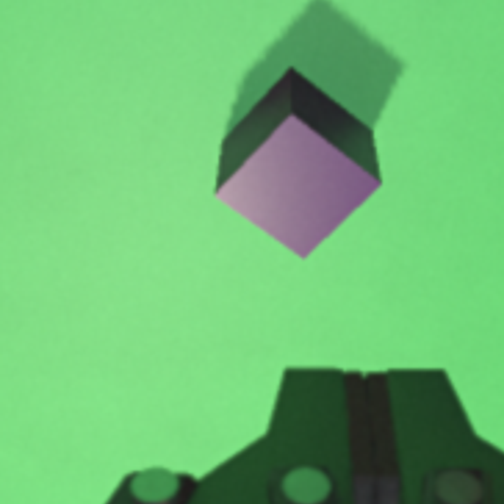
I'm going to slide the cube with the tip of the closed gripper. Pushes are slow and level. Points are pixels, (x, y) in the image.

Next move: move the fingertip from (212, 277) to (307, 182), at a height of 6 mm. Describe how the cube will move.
It slides, and turns counterclockwise by about 40° (seen from above).
